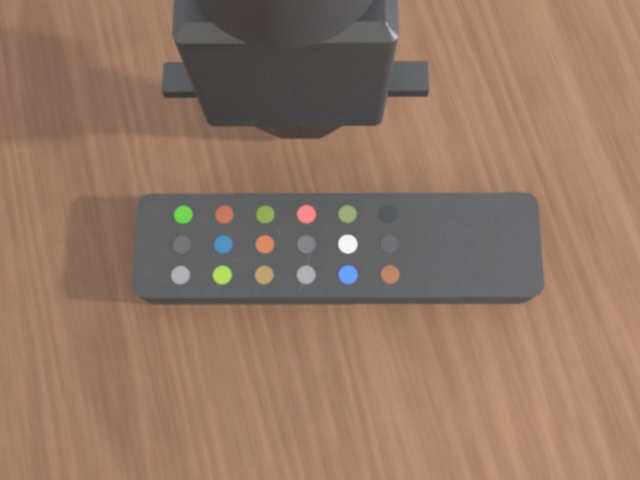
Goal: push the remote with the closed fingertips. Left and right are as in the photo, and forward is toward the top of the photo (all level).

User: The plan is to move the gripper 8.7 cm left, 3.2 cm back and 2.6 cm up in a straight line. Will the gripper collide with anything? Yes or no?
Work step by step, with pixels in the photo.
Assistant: Path of the gripper's tip: (300, 132) to (61, 187)
Height above the table: 1.0 cm to 3.5 cm
Nothing is in the way.
Answer: No
